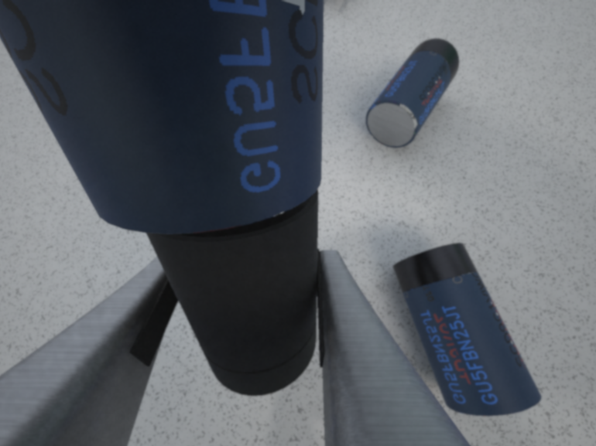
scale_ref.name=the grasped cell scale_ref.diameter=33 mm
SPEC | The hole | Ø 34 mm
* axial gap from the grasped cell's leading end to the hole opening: 6.9 mm
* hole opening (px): (234, 192)
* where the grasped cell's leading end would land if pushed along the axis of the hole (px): (229, 218)
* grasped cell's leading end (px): (220, 181)
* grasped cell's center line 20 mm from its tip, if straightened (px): (183, 19)
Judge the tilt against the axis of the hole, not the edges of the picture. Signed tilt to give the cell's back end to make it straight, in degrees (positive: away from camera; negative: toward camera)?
-2°
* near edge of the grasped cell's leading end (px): (227, 230)
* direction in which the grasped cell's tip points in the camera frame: [0.02, 0.84, 0.54]
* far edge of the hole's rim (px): (228, 168)
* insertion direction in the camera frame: [0.02, 0.82, 0.57]
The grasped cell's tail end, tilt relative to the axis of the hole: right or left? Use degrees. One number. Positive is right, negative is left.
0
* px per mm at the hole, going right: 4.7
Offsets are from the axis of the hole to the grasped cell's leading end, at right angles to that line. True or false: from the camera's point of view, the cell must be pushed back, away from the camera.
True
